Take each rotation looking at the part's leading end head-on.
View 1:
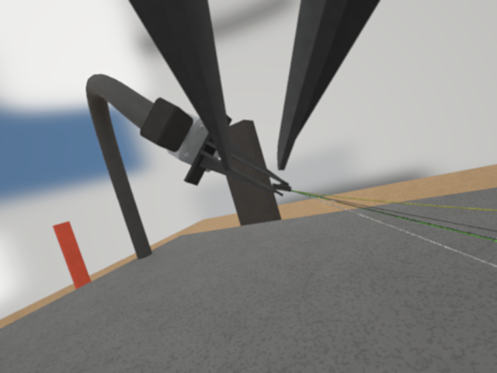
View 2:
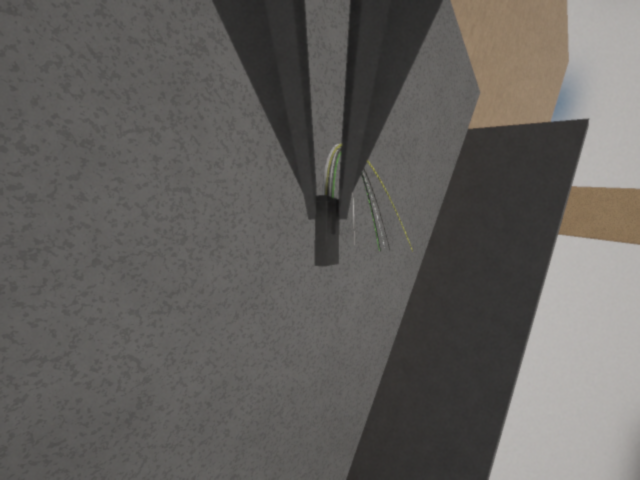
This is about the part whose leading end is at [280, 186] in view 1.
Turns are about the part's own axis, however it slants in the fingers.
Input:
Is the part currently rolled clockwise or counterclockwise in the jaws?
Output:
Counterclockwise

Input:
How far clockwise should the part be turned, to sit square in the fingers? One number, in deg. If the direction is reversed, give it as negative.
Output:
19
